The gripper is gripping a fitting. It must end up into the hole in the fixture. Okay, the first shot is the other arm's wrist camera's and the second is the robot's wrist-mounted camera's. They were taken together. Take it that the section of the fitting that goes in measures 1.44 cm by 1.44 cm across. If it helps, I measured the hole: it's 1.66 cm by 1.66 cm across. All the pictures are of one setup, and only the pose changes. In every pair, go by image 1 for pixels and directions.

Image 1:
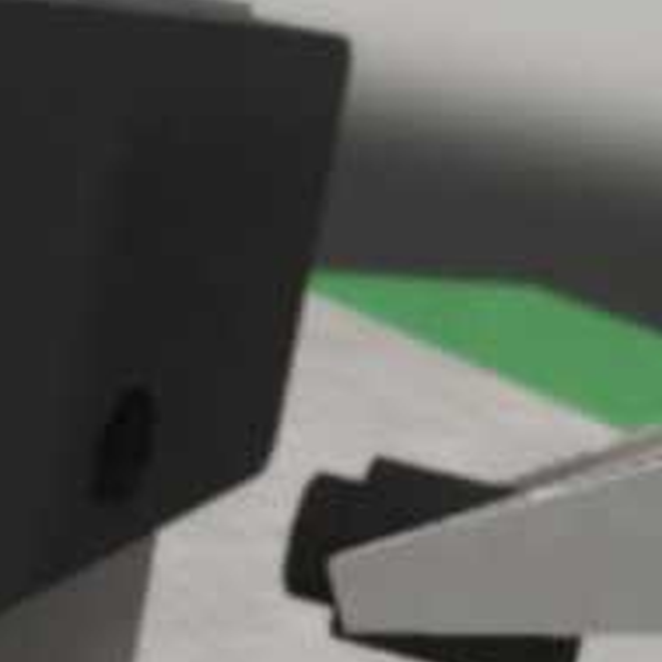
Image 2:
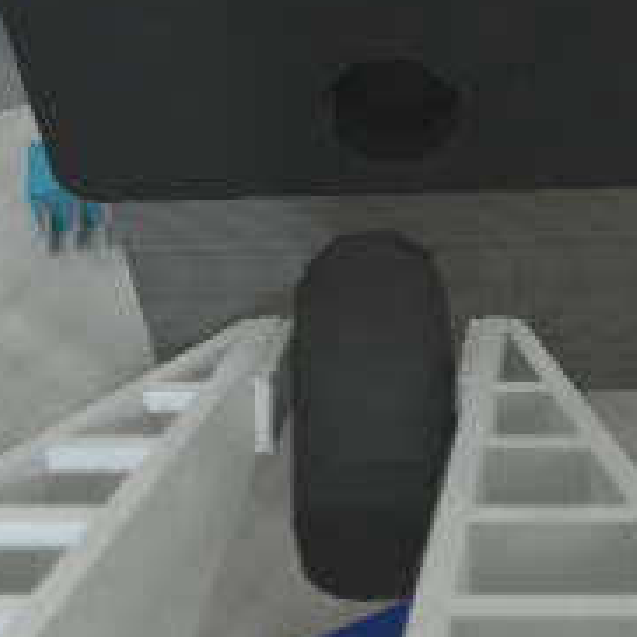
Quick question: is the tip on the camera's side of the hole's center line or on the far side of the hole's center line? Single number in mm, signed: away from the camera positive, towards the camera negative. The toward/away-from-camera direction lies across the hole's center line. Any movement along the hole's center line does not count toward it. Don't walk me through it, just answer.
0.4

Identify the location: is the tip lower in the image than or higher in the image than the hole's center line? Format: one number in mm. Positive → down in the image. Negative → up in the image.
2.9

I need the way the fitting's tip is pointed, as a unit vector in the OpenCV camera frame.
[-0.94, -0.24, 0.23]

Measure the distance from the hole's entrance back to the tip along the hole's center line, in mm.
24.8 mm

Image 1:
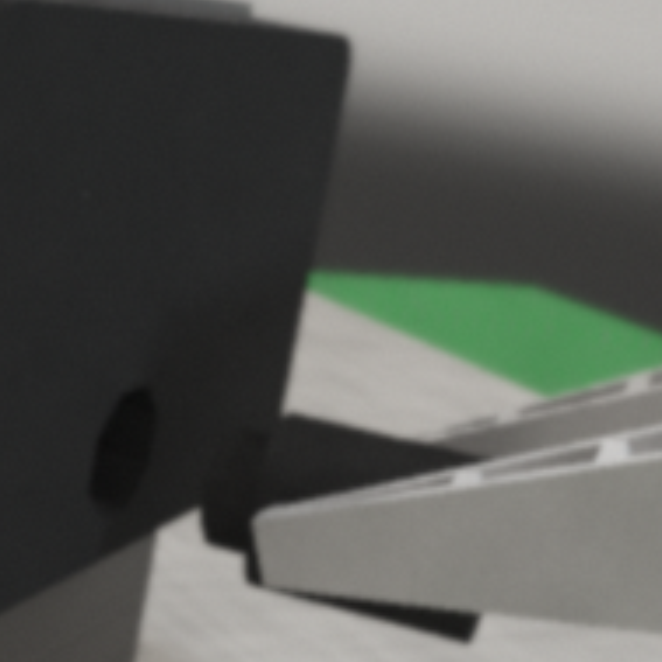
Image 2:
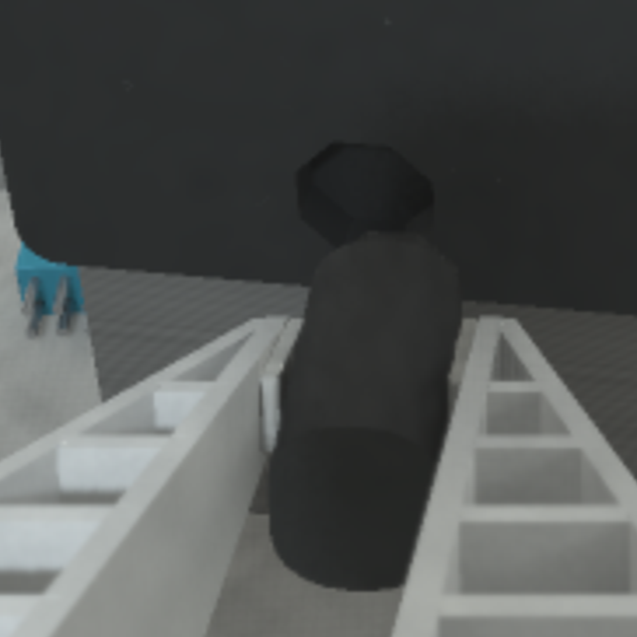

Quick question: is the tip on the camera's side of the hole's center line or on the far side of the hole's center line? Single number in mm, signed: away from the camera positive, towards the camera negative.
6.1

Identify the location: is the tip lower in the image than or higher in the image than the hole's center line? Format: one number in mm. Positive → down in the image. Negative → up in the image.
0.4

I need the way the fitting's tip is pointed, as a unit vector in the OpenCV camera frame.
[-0.94, -0.23, 0.27]

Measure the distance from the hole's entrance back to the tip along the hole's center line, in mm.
11.2 mm
